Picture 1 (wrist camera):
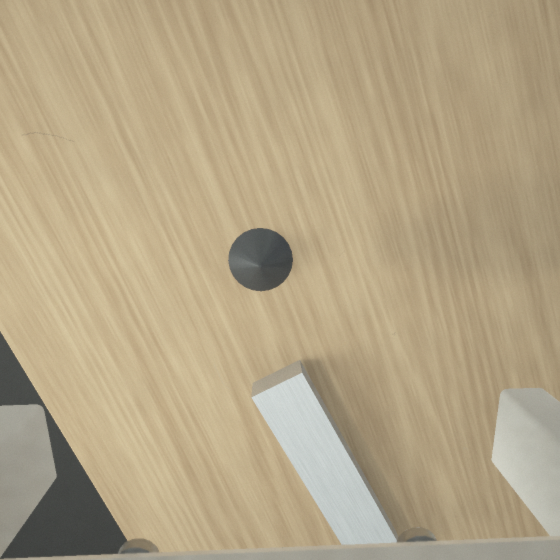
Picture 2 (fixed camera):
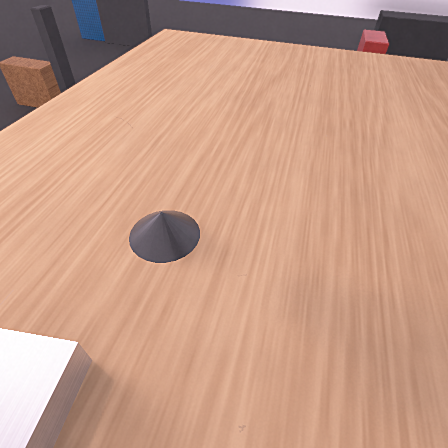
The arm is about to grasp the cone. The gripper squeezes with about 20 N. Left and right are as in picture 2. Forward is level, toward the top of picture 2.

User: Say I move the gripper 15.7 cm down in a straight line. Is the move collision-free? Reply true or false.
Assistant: true
